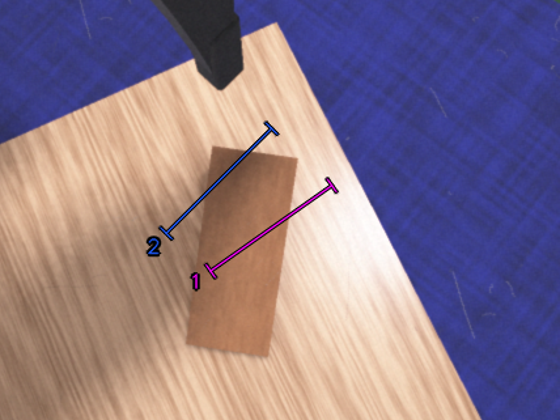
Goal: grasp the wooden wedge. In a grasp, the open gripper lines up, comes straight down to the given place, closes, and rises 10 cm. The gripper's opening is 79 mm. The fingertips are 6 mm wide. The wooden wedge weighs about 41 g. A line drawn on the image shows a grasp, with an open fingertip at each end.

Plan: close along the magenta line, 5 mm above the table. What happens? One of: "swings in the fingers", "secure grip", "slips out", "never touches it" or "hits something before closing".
hits something before closing
